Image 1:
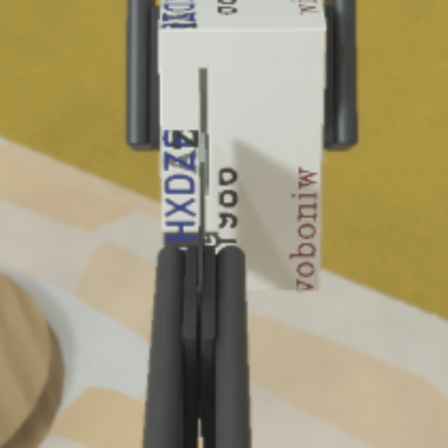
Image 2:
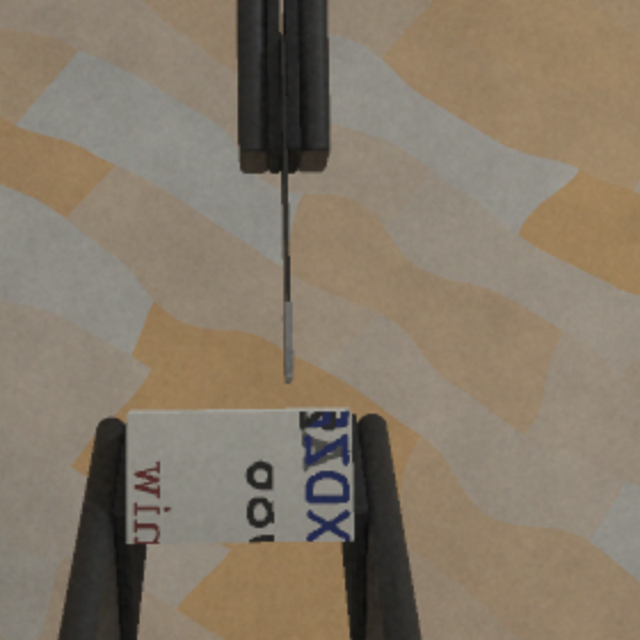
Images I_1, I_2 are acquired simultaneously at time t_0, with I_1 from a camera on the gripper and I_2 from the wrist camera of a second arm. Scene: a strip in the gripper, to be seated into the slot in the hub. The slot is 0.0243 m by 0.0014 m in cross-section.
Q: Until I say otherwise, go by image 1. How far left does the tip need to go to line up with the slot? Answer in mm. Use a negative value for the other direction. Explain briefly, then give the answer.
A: Tip at (202, 196), slot at (204, 134)
Gap along the axis ≈ 4.9 mm
Pushed straight in, it lands at (203, 182)
Its miss has a component of 0.3 px left
Scale that way ≈ 5.89 px/mm
Offset = 0.3 / 5.89 = 0.1 mm
Answer: -0.1
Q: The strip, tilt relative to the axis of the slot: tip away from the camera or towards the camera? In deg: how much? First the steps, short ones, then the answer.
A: If it were straight, the strip would be seen about 30° from end-on
It's seen about 29° from end-on
Its tail end leans 30 - 29 = 1° towards the camera, so its tip points away from the camera
Answer: Away, 1°
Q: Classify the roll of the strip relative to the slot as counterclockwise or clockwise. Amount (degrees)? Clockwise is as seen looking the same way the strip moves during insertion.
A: 0°
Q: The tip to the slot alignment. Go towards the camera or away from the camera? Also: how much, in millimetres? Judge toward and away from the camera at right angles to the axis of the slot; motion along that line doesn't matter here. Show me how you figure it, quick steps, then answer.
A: Image 1: tip at (202, 196), slot at (204, 134)
Image 2: tip at (288, 380), slot at (288, 413)
Let g be the gap along the axis, d the offset away from image 1's camera, and s the offset to the right in image 1
s ≈ -0.1 mm
In image 1 it looks 10.5 mm out along the axis: 0.46 g + 0.89 d = 10.5
In image 2 it looks 4.6 mm out along the axis: 1.0 g - 0.03 d = 4.6
Solving: g = 4.9 mm, d = 9.3 mm
Answer: Towards, 9.3 mm
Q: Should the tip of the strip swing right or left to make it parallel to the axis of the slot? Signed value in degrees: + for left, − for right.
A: 0
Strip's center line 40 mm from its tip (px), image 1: (200, 336)
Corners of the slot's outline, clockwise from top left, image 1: (199, 68), (208, 68), (208, 197), (200, 197)
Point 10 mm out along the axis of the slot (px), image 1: (203, 162)
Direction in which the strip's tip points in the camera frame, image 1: [0.00, -0.38, 0.92]
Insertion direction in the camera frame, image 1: [0.00, -0.39, 0.92]
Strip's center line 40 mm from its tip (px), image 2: (282, 103)
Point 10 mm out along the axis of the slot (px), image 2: (287, 339)
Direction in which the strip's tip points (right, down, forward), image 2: [0.02, 0.99, -0.14]
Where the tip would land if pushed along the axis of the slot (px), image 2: (289, 415)
